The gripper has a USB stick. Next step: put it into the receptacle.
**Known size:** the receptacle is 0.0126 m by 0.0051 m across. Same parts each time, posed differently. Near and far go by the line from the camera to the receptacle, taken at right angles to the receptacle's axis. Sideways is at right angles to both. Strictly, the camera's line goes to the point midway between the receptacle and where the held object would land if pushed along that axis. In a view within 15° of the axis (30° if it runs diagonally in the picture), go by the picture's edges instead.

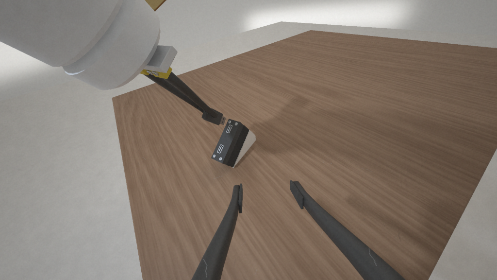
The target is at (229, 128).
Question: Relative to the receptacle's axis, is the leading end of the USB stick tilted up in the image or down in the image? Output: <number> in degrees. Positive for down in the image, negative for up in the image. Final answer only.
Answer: -8.7
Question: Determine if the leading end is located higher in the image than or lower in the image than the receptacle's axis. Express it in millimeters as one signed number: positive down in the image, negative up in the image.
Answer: -4.8
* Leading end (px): (223, 121)
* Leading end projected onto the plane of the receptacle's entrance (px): (230, 126)

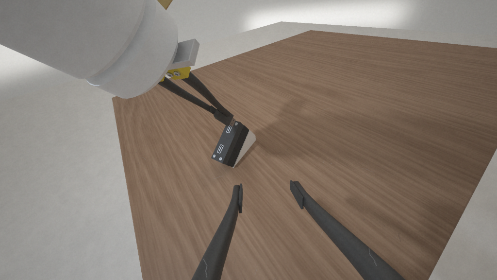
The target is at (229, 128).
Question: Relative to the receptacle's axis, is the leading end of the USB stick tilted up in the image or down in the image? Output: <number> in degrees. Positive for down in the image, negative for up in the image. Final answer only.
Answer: -2.6
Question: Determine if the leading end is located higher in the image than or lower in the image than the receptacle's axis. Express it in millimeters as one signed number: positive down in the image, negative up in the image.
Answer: -11.7
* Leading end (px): (233, 122)
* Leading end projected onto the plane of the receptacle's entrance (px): (237, 126)

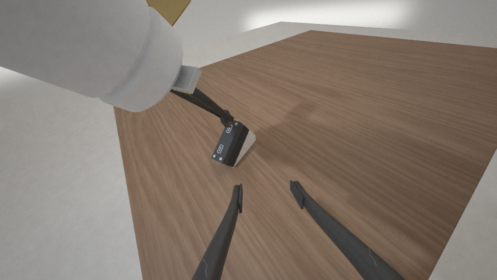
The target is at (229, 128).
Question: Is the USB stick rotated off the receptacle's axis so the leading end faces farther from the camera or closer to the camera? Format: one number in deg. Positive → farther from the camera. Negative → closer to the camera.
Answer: 18.3
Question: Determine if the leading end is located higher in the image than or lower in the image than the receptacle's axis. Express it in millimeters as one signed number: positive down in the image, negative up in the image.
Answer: -7.0
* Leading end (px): (229, 124)
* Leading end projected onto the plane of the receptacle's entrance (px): (233, 126)

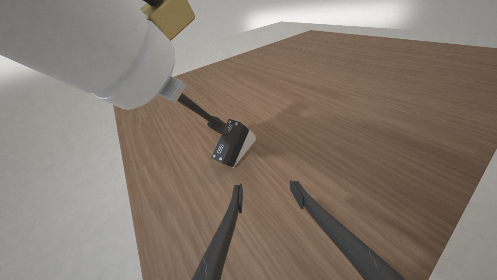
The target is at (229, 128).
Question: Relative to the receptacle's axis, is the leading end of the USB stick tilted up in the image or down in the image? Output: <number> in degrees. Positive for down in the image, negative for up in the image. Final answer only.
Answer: 0.0
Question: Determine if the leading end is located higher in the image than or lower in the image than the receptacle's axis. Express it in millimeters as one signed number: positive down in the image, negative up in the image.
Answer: 6.2
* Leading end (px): (226, 131)
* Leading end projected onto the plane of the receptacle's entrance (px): (226, 131)
